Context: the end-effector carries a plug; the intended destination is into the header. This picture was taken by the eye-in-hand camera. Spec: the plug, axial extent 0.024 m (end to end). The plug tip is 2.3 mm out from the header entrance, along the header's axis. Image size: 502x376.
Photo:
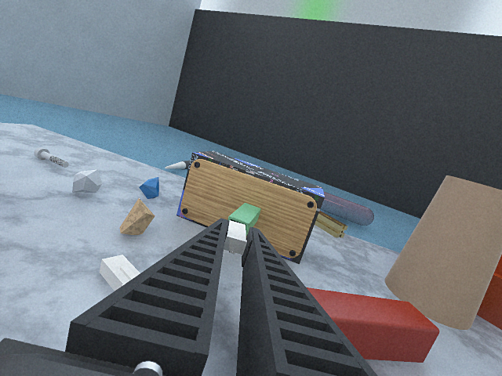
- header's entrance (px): (236, 227)
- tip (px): (236, 227)
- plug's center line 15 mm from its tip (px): (235, 238)
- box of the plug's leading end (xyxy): [226, 220, 245, 235]
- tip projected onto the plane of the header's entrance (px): (237, 226)
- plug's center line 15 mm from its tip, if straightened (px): (228, 235)

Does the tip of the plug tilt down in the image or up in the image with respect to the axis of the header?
up

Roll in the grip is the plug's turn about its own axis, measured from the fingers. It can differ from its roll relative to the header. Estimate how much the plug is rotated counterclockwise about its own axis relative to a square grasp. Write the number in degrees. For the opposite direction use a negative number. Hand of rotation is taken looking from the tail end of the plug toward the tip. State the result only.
0
